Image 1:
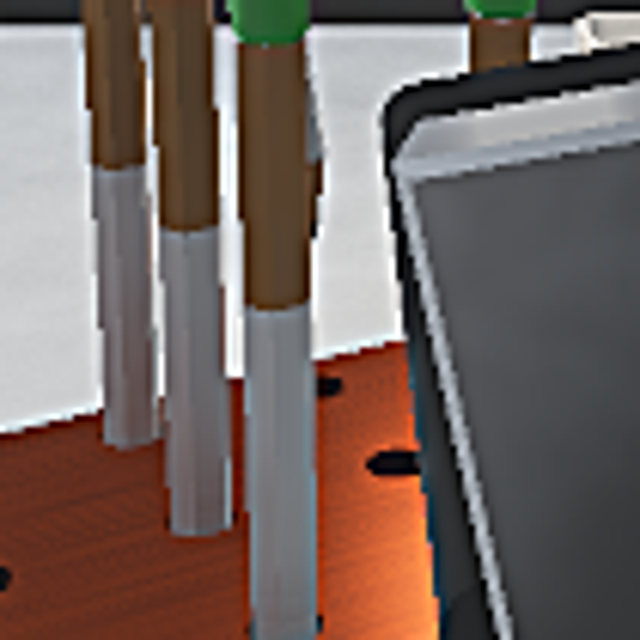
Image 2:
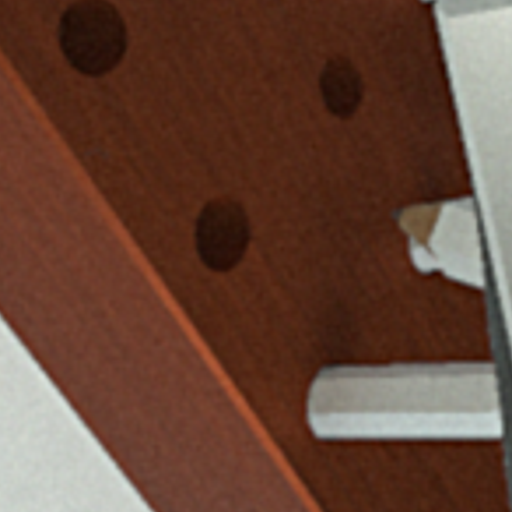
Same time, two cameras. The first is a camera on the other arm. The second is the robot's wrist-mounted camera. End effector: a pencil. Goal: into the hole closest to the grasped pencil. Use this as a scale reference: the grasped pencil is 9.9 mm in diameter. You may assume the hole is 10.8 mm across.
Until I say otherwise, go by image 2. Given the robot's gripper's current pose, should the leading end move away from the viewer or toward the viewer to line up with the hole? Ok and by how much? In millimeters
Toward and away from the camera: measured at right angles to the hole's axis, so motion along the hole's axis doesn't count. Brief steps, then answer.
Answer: Image 2: leading end at (393, 213), hole at (223, 233)
Image 1: leading end at (314, 241), hole at (316, 387)
Let g be the gap along the axis, d the offset away from image 2's camera, and s the offset downward in image 2
s ≈ -0.4 mm
In image 2 it looks 21.3 mm out along the axis: 0.7 g + 0.71 d = 21.3
In image 1 it looks 26.3 mm out along the axis: 0.9 g - 0.41 d + 0.12 s = 26.3
Solving: g = 29.6 mm, d = 0.8 mm
Answer: Toward, 0.8 mm

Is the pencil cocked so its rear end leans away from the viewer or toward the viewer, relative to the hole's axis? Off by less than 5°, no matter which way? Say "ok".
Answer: Toward

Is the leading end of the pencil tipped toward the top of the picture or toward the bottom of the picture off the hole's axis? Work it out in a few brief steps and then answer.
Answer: Leading end at (393, 213)
10 mm back along its center line: (439, 228)
If it were straight, that would be at (455, 207)
The difference has a component of 18.5 px toward the bottom of the picture
At about 8.08 px/mm, that's 18.5 / 8.08 = 2.3 mm
Its rear end leans asin(2.3 / 10) = 13° that way, so its leading end points toward the top of the picture
Answer: Up
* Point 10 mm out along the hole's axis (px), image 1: (315, 338)
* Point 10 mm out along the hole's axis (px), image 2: (276, 228)
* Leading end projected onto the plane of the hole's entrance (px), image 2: (227, 230)
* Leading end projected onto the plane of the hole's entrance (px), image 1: (317, 390)

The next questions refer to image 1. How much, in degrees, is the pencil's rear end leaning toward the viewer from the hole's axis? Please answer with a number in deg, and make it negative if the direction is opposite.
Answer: -20

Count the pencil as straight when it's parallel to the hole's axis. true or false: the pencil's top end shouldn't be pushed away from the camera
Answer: true
